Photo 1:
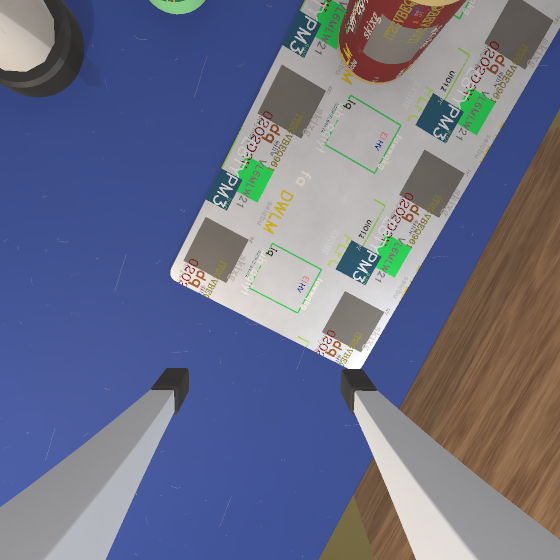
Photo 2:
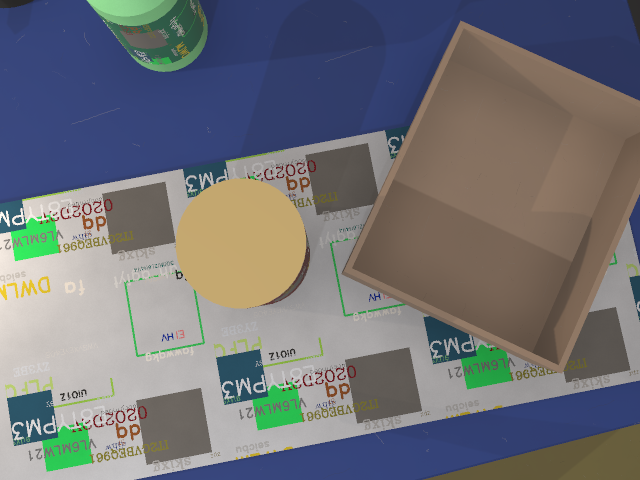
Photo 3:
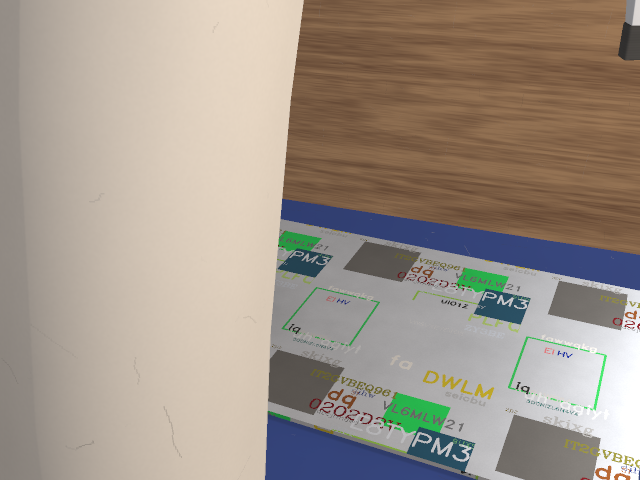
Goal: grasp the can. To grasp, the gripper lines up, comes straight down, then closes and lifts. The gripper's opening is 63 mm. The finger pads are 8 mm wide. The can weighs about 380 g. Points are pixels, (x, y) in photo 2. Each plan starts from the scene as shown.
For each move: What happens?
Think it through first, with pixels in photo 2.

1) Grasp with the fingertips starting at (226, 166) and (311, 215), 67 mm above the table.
Way in: clear.
The fingers overlap it by 43 mm from their tips.
They meet a corner or a slope.
That's too steep for friction to hold.
Answer: It slips out as the fingers close.

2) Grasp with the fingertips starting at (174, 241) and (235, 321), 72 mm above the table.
Way in: clear.
The fingers overlap it by 38 mm from their tips.
They meet a corner or a slope.
That's too steep for friction to hold.
Answer: It slips out as the fingers close.
